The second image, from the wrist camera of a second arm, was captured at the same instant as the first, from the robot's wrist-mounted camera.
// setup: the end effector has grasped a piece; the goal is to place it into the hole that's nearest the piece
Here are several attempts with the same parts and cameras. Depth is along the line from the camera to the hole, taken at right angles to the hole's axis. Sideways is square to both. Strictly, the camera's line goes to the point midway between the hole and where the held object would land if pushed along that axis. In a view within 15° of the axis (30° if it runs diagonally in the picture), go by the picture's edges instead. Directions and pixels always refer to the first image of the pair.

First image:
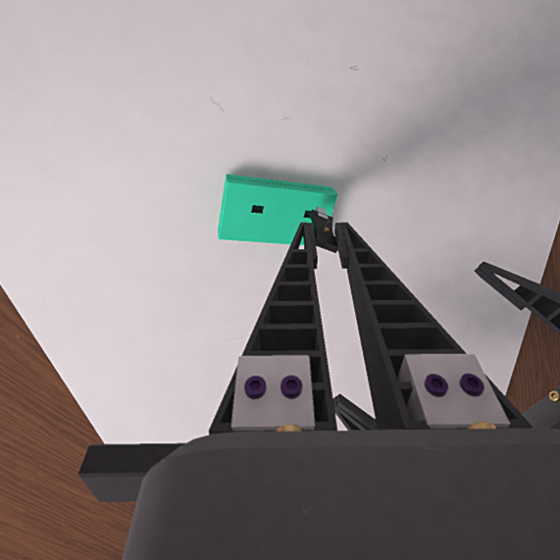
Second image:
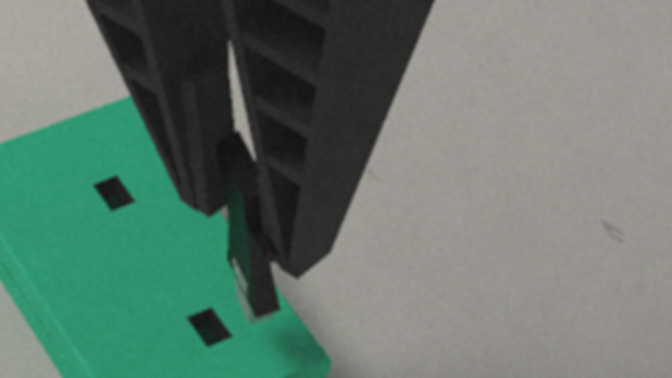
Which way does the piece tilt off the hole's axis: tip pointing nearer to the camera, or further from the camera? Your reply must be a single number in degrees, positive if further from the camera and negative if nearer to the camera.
0
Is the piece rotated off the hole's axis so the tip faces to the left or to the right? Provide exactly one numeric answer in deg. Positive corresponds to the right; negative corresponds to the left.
+13

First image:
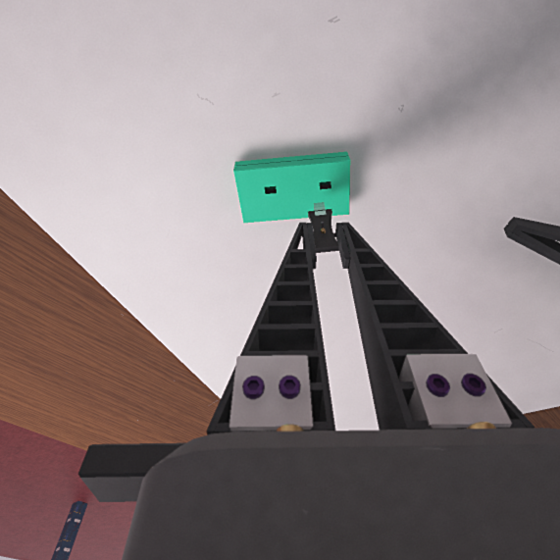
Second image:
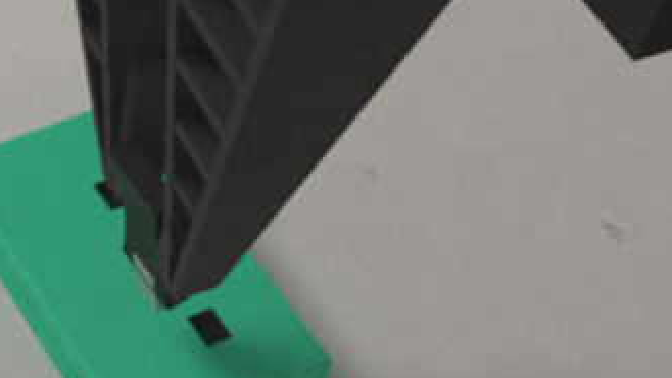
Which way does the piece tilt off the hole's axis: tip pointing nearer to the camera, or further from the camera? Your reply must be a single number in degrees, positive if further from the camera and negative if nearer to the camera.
-11
